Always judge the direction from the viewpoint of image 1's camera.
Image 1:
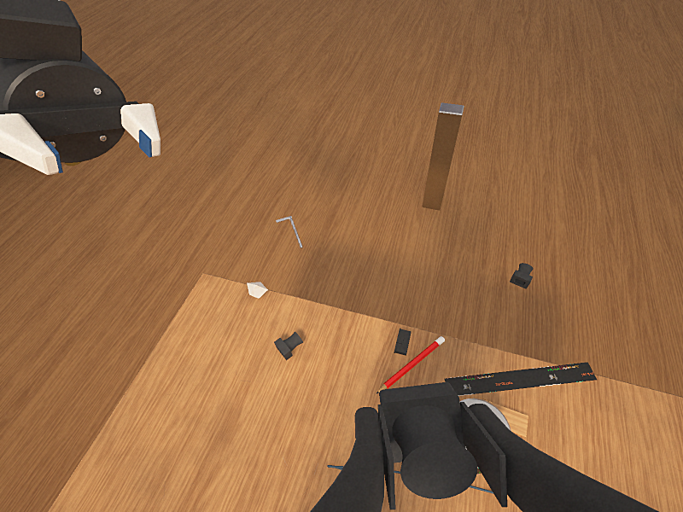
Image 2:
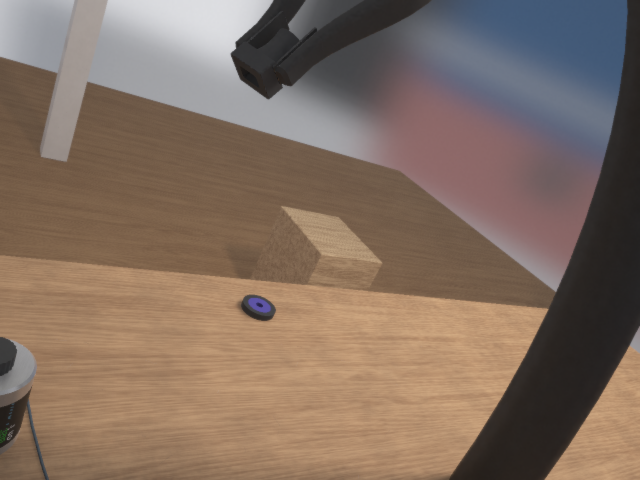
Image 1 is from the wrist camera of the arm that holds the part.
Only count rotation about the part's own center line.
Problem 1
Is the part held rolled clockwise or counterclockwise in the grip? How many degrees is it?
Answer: Counterclockwise, 5°
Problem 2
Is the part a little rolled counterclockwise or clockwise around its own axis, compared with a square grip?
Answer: Counterclockwise
